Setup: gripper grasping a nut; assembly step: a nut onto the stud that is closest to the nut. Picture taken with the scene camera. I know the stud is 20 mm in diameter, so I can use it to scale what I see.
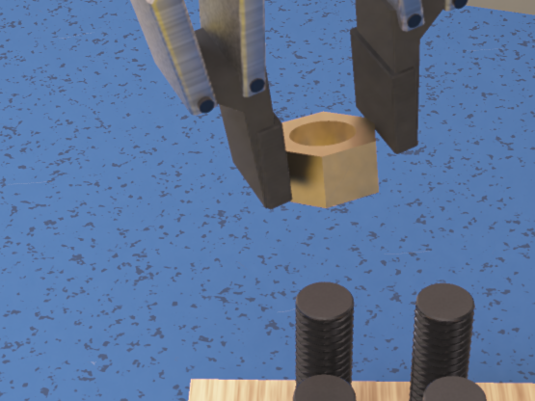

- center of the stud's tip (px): (324, 299)
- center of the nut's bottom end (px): (326, 183)
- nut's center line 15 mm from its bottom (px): (323, 139)
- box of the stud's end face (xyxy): [297, 281, 351, 317]
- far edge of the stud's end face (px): (325, 281)
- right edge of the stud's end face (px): (352, 299)
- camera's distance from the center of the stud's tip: 46.3 cm
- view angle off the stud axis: 49.2°
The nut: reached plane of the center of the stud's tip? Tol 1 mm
no
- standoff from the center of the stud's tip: 47.2 mm
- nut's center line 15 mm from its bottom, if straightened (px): (327, 144)
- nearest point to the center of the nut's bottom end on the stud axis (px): (326, 184)
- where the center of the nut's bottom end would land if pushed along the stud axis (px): (325, 299)
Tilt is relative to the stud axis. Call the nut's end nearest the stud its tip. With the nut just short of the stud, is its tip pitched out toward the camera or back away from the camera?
Out toward the camera
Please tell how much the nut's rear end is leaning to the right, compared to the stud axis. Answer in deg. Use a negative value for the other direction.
-4.8
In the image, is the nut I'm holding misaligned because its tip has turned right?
Yes
